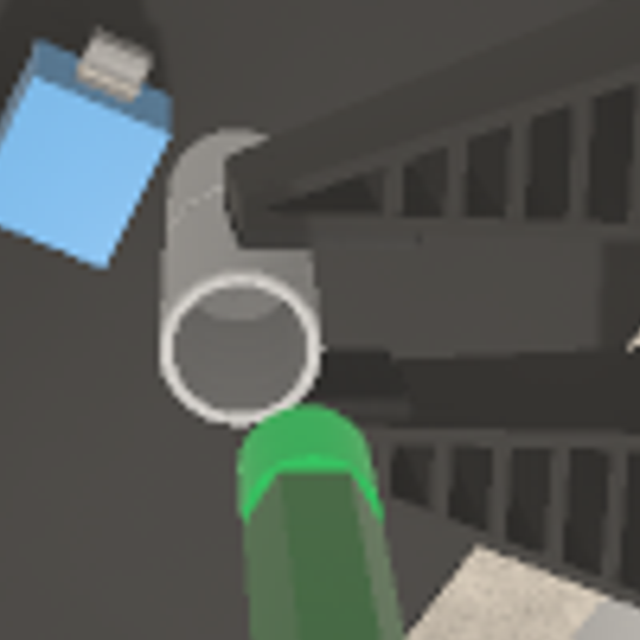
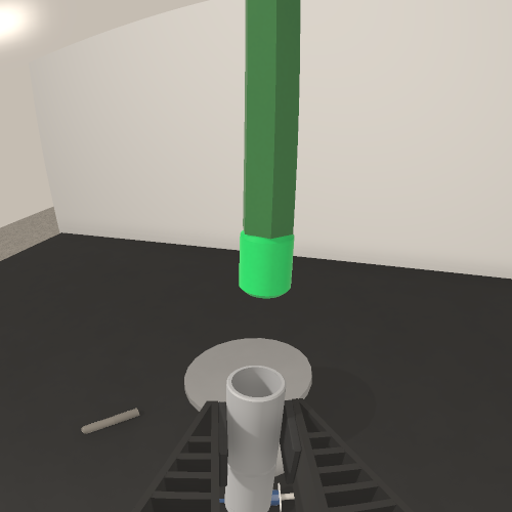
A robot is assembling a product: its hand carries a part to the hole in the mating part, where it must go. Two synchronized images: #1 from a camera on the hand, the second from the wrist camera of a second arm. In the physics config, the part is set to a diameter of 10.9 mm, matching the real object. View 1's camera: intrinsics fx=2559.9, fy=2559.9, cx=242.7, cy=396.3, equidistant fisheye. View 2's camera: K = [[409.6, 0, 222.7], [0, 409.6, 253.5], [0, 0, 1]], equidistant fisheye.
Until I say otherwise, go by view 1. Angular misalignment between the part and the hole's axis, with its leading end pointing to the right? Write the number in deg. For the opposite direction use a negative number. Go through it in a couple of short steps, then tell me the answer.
Leading end at (303, 463)
30 mm back along its center line: (325, 619)
If it were straight, that would be at (317, 618)
The difference has a component of 8.2 px to the right
At about 14.0 px/mm, that's 8.2 / 14.0 = 0.6 mm
Its tail end leans asin(0.6 / 30) = 1° that way, so its leading end points to the left
Answer: -1
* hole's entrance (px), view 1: (240, 349)
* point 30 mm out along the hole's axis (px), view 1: (244, 470)
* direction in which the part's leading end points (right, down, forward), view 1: [-0.03, -0.35, 0.94]
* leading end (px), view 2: (264, 288)
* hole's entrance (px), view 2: (256, 381)
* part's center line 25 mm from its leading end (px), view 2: (269, 169)
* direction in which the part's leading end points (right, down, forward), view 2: [0.00, 0.93, 0.36]
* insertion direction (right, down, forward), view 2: [-0.01, 0.94, 0.34]
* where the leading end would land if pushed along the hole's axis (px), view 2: (258, 393)
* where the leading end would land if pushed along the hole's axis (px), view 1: (293, 350)
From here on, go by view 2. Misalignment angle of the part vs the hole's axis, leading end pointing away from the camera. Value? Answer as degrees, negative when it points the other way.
+1
